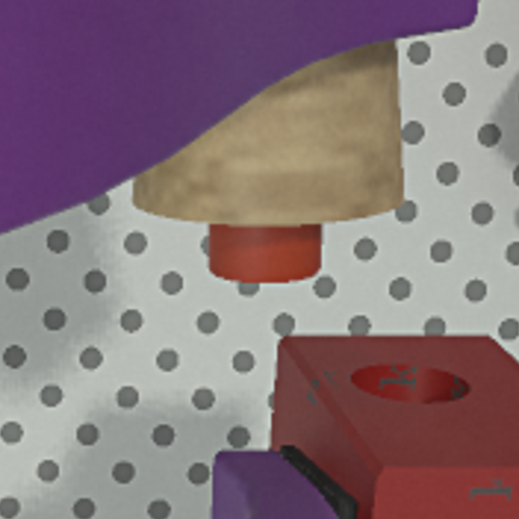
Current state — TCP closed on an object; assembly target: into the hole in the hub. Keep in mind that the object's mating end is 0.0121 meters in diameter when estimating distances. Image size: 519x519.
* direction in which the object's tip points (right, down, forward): [0.05, 0.95, 0.31]
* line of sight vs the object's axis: 77°
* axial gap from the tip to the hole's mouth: 1.19 cm
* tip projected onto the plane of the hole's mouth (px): (255, 373)
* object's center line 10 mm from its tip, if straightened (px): (271, 180)
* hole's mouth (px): (410, 382)
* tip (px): (264, 271)
